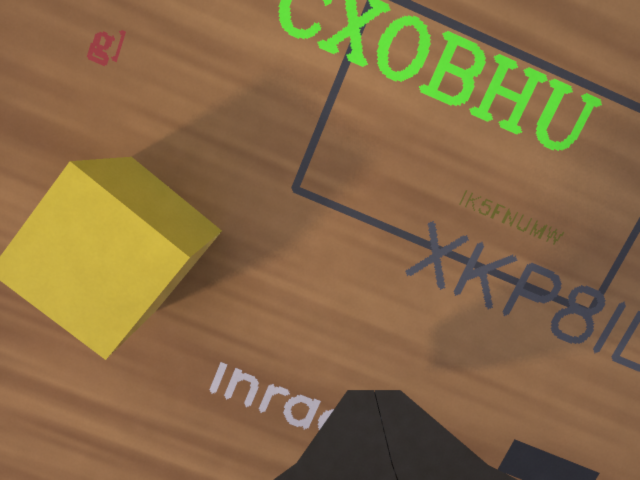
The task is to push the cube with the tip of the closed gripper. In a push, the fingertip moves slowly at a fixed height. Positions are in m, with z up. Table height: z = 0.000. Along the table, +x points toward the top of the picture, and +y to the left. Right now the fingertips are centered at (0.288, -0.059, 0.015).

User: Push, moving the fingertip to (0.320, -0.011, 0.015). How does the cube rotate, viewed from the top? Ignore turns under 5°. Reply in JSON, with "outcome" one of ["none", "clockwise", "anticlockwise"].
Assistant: {"outcome": "none"}
